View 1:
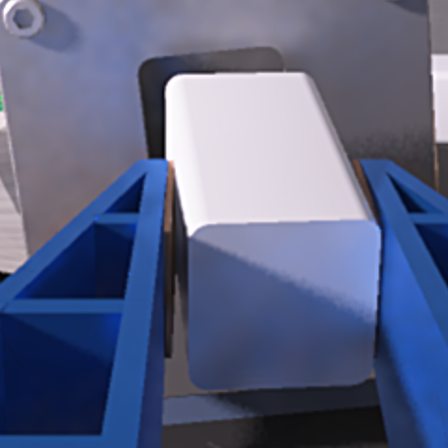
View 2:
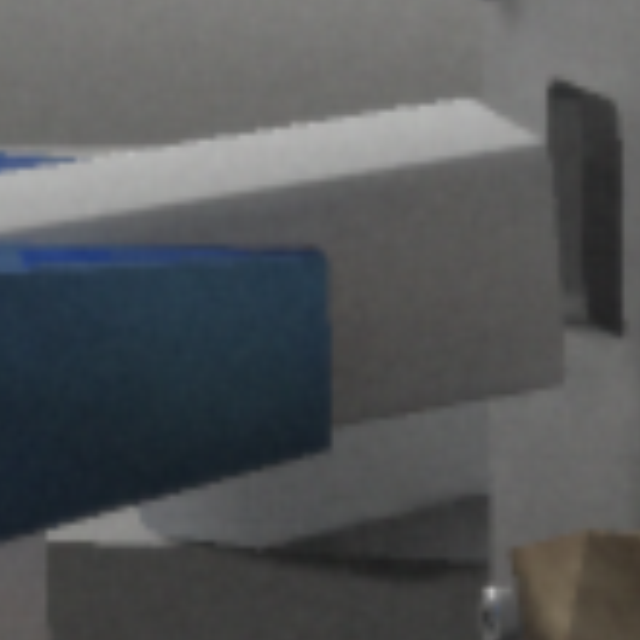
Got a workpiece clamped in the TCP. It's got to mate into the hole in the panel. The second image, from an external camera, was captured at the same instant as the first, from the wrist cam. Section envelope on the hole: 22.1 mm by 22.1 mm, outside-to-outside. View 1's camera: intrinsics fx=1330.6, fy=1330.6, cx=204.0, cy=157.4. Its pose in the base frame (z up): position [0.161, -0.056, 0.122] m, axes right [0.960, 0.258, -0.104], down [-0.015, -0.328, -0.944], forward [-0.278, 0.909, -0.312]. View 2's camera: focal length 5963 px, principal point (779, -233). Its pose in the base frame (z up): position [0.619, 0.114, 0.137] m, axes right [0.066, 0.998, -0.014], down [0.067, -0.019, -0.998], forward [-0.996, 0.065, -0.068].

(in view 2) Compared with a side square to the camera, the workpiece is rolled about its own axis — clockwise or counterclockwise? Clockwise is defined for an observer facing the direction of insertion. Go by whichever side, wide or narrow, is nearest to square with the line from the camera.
Clockwise
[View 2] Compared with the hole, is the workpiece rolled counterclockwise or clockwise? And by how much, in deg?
6° clockwise
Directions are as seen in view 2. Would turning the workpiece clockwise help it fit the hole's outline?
No.
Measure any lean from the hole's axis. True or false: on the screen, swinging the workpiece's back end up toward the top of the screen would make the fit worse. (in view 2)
False
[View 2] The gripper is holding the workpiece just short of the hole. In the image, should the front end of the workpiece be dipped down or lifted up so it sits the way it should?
down
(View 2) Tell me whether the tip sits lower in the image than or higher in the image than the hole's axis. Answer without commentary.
Lower
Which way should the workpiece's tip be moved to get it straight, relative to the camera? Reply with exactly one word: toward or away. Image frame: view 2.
toward
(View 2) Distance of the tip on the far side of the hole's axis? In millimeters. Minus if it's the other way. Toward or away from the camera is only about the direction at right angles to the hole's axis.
-3.1
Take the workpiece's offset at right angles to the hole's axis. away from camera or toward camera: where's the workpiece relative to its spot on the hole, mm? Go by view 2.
toward camera, 3.1 mm
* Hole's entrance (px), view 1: (216, 122)
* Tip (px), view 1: (240, 142)
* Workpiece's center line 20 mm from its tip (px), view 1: (255, 199)
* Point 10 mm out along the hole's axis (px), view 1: (216, 141)
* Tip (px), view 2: (513, 240)
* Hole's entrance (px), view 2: (584, 215)
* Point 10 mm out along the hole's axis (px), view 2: (473, 221)
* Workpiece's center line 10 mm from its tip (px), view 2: (404, 259)
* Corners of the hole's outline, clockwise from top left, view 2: (546, 74), (620, 102), (624, 361), (550, 322)
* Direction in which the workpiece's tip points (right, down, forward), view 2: [0.92, -0.13, 0.38]
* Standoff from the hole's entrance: 7.4 mm
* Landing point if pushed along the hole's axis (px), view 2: (596, 235)
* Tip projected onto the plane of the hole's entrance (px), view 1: (239, 128)
